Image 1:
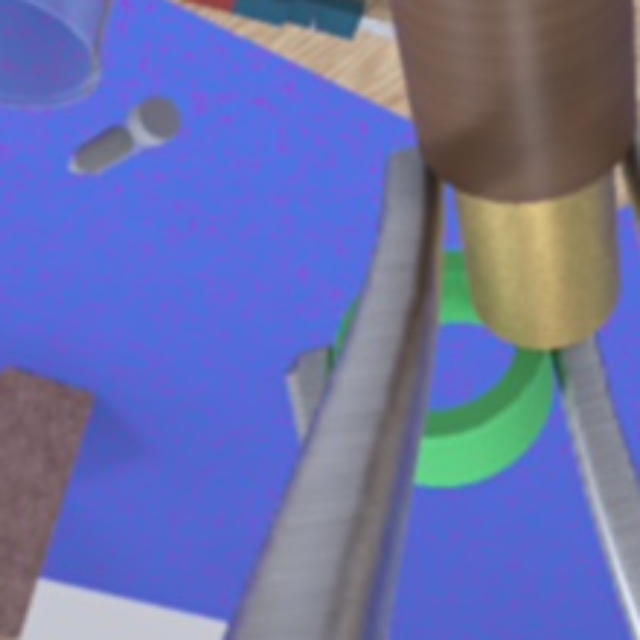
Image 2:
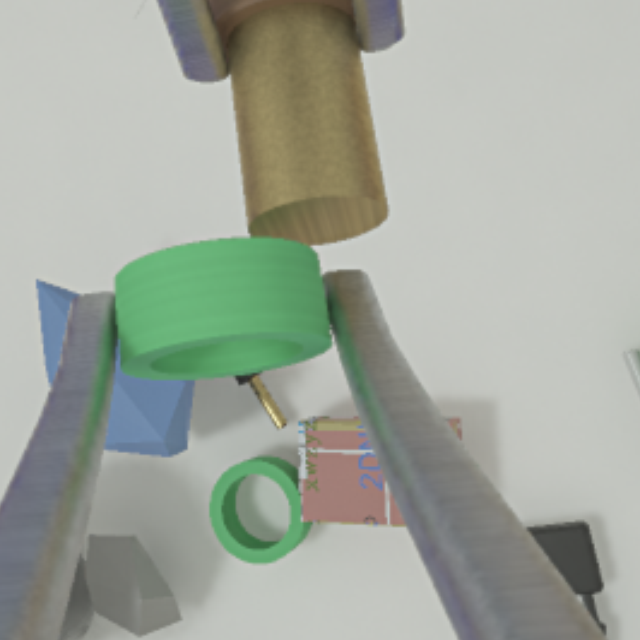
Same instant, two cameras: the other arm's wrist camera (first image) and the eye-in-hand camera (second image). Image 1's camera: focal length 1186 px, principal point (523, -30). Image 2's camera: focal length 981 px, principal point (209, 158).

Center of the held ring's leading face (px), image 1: (439, 336)
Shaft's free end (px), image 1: (544, 282)
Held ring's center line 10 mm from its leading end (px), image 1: (449, 375)
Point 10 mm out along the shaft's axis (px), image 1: (549, 326)
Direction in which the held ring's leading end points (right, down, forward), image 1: [-0.09, -0.76, -0.64]
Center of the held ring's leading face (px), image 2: (216, 269)
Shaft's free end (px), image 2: (318, 222)
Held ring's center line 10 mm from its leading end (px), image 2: (224, 338)
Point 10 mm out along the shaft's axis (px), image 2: (327, 288)
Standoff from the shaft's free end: 5.6 mm
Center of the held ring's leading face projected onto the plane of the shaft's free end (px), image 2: (212, 233)
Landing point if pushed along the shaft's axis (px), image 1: (434, 312)
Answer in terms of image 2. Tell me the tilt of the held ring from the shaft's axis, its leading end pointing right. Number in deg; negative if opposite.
-1
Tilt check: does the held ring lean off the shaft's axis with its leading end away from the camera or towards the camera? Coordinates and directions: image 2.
Towards
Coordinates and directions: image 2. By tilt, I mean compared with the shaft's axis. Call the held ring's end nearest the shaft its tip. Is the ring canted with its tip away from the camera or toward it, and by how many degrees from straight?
Tip toward the camera, 2°
